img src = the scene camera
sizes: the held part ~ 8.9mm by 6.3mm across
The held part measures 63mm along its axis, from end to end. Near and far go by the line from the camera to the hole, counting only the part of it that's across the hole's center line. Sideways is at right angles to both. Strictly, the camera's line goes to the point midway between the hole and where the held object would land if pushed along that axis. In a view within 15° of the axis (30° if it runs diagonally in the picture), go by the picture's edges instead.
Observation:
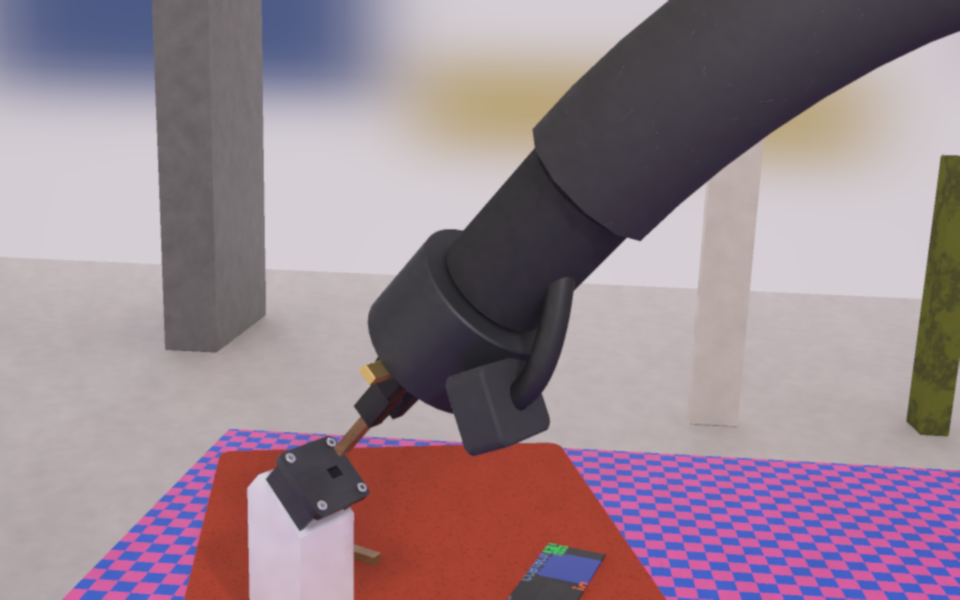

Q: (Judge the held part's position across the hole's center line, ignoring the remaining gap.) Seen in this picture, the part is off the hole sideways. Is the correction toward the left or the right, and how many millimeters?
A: Toward the right, 6 mm

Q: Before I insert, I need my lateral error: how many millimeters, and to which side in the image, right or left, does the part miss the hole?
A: 6 mm, left

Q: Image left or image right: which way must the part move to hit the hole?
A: Image right

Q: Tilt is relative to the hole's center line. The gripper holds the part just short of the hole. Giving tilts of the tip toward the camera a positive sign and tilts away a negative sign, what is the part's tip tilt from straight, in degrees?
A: -3°

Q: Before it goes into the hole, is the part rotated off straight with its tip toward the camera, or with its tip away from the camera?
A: It's rotated with its tip away from the camera.

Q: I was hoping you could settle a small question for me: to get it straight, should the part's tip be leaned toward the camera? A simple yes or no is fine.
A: Yes
